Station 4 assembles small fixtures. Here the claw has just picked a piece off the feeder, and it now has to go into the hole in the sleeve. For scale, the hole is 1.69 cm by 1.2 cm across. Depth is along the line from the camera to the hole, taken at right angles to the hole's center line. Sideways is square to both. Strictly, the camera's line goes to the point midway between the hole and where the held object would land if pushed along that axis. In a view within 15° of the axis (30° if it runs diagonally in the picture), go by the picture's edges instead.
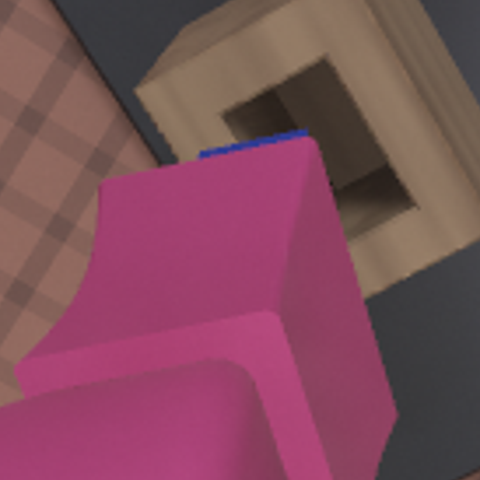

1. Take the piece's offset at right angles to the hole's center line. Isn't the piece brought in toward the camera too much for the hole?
No
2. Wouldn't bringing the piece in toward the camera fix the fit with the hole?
Yes
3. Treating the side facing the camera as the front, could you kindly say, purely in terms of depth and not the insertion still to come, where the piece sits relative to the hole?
Behind it
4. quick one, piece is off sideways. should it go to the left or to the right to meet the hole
to the right
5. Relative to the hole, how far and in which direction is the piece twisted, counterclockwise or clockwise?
It's twisted 16° clockwise.
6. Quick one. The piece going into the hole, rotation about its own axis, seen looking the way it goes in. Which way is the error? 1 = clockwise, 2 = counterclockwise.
1
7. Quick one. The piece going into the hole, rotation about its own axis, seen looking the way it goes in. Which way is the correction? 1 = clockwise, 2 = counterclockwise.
2
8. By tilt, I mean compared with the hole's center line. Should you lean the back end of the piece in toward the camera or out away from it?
toward
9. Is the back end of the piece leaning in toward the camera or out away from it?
away
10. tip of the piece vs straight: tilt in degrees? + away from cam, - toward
-4°
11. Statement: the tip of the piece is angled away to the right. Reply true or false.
false
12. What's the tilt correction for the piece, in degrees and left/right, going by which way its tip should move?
4° right
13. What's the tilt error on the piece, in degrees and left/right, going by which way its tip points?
4° left
